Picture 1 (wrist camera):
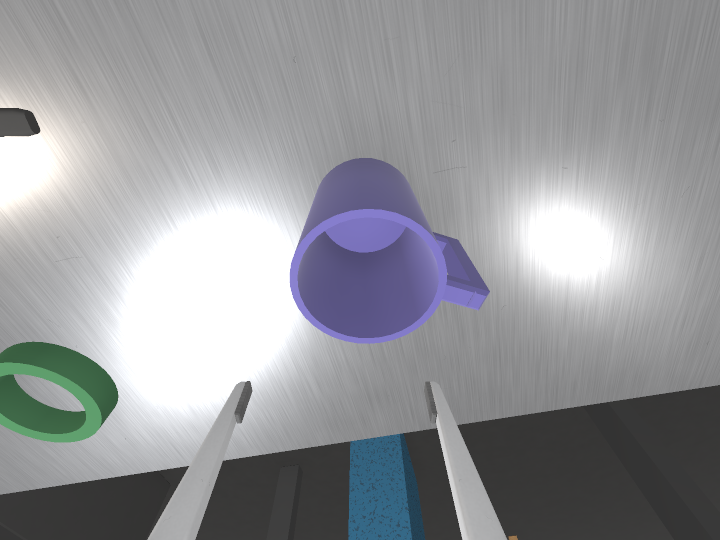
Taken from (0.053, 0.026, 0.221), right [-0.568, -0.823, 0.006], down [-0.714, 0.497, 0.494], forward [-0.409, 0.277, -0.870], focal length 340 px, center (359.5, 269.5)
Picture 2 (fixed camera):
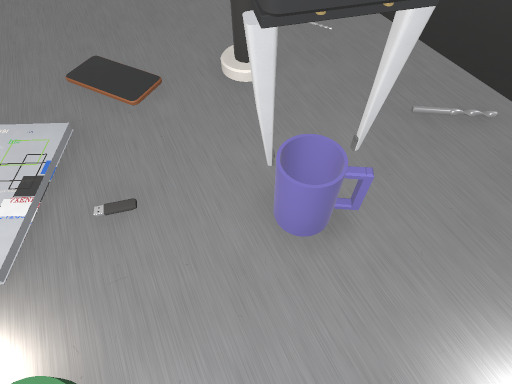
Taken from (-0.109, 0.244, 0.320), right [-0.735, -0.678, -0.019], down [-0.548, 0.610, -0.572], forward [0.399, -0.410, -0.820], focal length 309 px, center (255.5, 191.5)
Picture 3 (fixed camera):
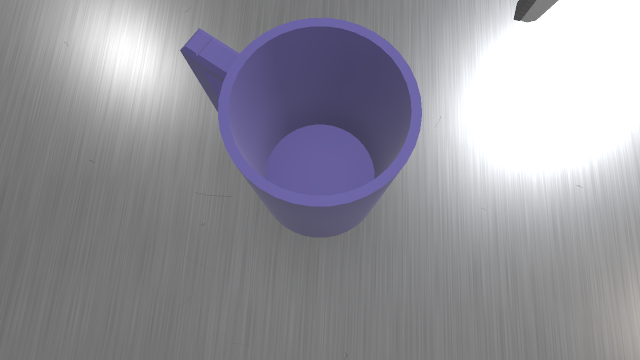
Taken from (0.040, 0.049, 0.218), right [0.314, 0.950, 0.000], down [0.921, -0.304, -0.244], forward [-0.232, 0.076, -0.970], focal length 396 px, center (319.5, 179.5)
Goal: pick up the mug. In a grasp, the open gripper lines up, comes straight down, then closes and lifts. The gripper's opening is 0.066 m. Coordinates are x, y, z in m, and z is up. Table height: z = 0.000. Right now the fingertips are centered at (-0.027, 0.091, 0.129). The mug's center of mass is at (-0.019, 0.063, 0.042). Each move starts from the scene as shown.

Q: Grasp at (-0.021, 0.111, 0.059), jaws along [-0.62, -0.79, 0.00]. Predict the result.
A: A finger hits the mug on the way in.

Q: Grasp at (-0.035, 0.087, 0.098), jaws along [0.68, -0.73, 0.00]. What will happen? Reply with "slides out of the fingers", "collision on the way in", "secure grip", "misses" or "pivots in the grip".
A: misses

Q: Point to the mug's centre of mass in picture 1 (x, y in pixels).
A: (376, 237)

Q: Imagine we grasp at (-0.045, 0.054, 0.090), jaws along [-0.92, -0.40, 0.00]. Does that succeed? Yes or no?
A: Yes

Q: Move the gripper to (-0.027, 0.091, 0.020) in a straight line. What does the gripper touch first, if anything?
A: The mug

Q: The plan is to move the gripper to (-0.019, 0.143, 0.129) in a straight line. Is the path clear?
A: Yes.

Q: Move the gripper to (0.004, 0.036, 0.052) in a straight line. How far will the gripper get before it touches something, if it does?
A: About 0.045 m

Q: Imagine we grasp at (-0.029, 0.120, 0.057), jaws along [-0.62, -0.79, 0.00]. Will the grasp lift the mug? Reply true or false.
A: false

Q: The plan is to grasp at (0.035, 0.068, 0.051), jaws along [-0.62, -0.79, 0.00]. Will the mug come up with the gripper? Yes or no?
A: No

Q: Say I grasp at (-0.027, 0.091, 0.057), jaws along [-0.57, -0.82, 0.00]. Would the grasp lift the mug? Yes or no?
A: No
